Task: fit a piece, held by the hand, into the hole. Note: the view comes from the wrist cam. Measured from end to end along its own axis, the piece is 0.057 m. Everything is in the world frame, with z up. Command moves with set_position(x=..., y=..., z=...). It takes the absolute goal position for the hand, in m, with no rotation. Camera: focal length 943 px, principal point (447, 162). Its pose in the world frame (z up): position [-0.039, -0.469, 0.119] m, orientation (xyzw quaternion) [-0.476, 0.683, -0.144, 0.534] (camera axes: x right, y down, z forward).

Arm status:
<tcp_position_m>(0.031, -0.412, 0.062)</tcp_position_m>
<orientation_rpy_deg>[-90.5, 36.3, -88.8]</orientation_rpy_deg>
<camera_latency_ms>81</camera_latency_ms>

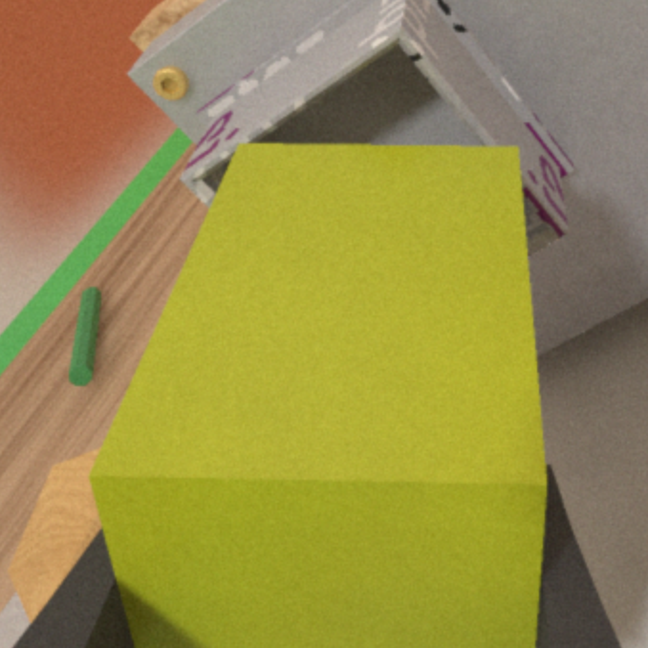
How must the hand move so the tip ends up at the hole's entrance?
set_position(x=0.042, y=-0.411, z=0.064)

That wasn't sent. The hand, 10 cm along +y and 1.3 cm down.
set_position(x=0.031, y=-0.312, z=0.049)
